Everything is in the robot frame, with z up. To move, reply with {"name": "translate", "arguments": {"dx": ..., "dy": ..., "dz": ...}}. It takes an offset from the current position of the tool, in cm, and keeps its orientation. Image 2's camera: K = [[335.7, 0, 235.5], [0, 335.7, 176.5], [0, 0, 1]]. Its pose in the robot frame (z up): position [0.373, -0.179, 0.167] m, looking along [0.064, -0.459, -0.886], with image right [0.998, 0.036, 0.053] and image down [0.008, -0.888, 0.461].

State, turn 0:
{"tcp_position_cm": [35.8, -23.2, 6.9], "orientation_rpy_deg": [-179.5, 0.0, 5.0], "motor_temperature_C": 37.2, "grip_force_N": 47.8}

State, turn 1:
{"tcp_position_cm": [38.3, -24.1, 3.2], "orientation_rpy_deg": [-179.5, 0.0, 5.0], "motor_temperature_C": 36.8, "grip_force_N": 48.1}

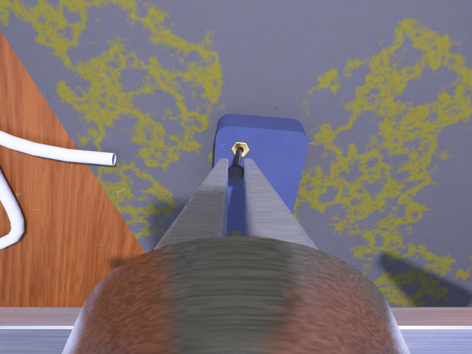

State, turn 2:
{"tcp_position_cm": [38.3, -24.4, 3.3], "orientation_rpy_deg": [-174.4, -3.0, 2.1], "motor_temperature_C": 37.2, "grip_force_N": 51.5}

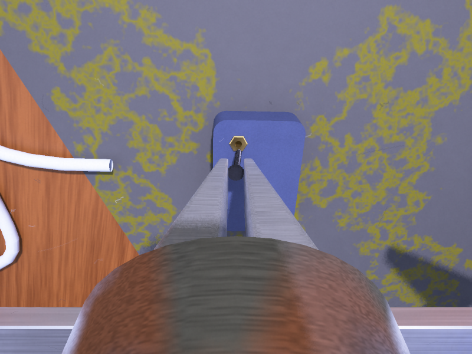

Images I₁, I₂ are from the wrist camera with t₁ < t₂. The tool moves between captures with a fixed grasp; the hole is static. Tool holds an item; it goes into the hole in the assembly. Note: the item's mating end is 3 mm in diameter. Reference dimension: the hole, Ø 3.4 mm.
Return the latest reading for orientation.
[-174.4, -3.0, 2.1]

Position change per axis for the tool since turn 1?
[0.0, -0.3, 0.1]

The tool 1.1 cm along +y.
{"name": "translate", "arguments": {"dx": 0.0, "dy": 1.1, "dz": 0.0}}
